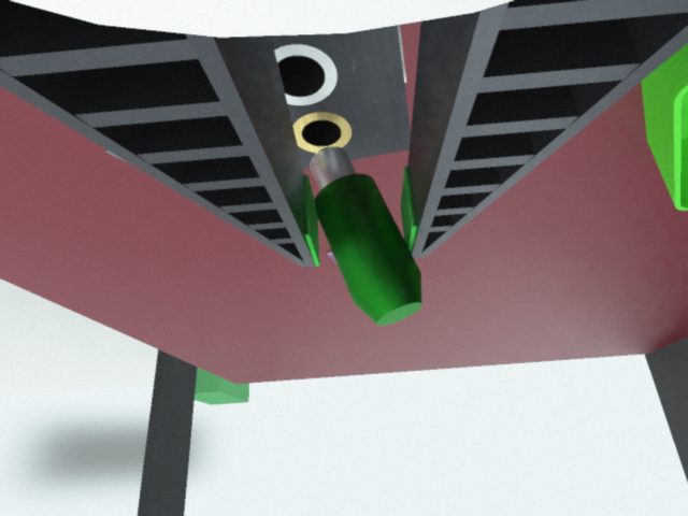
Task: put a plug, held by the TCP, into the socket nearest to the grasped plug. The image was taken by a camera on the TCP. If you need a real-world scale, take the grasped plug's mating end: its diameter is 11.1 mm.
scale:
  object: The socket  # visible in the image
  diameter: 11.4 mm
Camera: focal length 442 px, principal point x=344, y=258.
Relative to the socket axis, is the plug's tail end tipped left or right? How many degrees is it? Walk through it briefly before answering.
Tip at x=326, y=156
30 mm back along its center line: x=367, y=246
If it were straight, that would be at x=330, y=254
The difference has a component of 37.7 px right
At about 4.01 px/mm, that's 37.7 / 4.01 = 9.4 mm
Its tail end leans asin(9.4 / 30) = 18° that way, so its tip points left
Answer: 18° right
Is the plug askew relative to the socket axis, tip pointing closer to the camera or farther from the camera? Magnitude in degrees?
1° farther
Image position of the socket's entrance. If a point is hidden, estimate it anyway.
x=321, y=133
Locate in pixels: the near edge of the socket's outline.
x=320, y=119
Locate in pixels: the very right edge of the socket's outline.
x=341, y=133
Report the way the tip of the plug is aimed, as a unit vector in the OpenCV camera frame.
[-0.36, -0.84, 0.41]
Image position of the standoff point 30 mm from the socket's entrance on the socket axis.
x=325, y=225
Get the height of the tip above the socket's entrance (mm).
8.2
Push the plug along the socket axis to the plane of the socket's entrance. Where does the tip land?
x=325, y=133
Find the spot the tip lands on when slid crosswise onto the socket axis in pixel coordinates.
x=322, y=157
